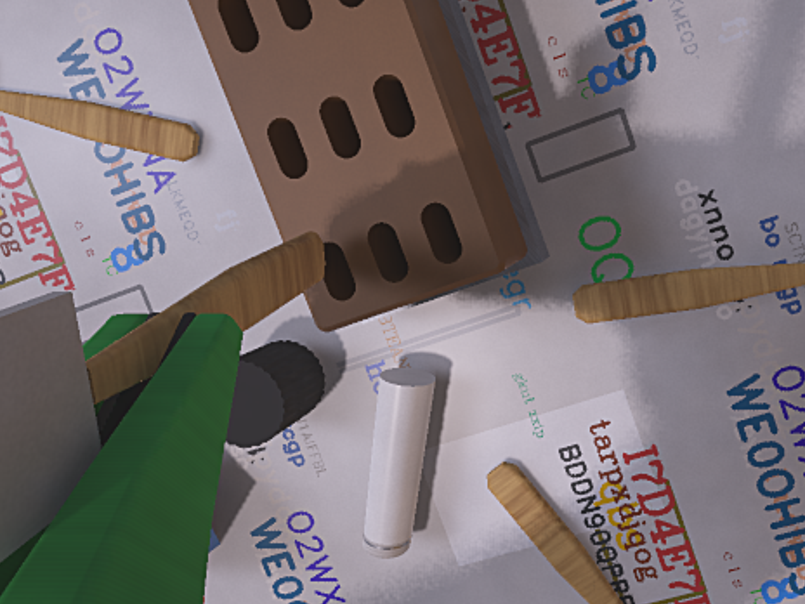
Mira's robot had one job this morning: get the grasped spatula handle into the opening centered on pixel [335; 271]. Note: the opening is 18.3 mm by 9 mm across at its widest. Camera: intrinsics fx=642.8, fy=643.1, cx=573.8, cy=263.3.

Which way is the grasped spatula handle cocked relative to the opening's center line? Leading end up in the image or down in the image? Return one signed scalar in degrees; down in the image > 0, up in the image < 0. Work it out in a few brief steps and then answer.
Leading end at (318, 253)
50 mm back along its center line: (227, 305)
If it were straight, that would be at (200, 279)
The difference has a component of 32.0 px down in the image
At about 4.77 px/mm, that's 32.0 / 4.77 = 6.7 mm
Its tail end leans asin(6.7 / 50) = 8° that way, so its leading end points up in the image
=> -8
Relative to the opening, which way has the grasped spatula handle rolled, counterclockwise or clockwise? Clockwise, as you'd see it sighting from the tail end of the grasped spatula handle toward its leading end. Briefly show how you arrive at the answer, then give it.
Across its leading end, its midline runs from (317, 238) to (319, 268)
Matched to the opening, that would run from (312, 239) to (325, 267)
So it's rolled about 20° clockwise
=> Clockwise
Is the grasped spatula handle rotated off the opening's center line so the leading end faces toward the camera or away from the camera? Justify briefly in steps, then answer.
Leading end at (318, 253)
50 mm back along its center line: (227, 305)
If it were straight, that would be at (200, 279)
The difference has a component of 16.0 px toward the camera
At about 4.35 px/mm, that's 16.0 / 4.35 = 3.7 mm
Its tail end leans asin(3.7 / 50) = 4° that way, so its leading end points away from the camera
=> Away
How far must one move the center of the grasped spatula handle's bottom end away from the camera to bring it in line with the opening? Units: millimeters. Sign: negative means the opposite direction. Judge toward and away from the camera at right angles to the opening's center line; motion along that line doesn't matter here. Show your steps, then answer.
Leading end at (318, 253), opening at (335, 271)
Gap along the axis ≈ 5.6 mm
Pushed straight in, it lands at (328, 251)
Its miss has a component of 1.8 px away from the camera
Scale that way ≈ 3.18 px/mm
Offset = 1.8 / 3.18 = 0.6 mm
=> -0.6
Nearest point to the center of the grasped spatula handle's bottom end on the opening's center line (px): (326, 274)
